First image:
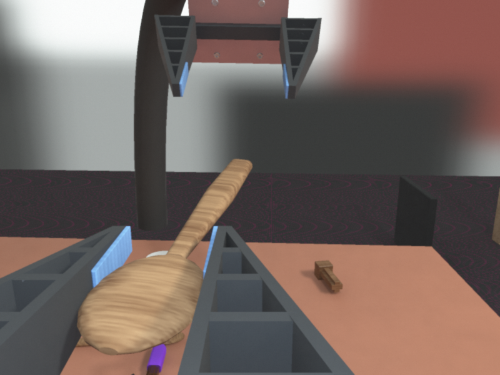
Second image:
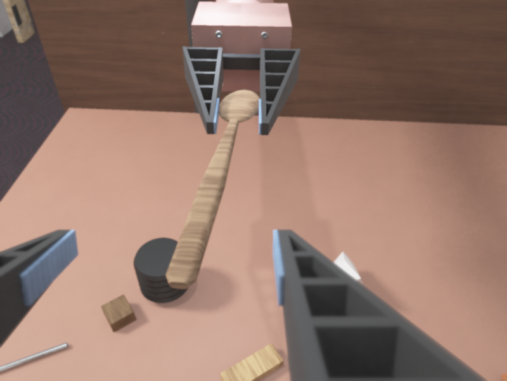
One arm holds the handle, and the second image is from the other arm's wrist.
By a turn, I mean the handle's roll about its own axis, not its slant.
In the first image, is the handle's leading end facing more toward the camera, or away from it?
Away

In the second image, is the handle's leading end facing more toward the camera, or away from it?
Toward
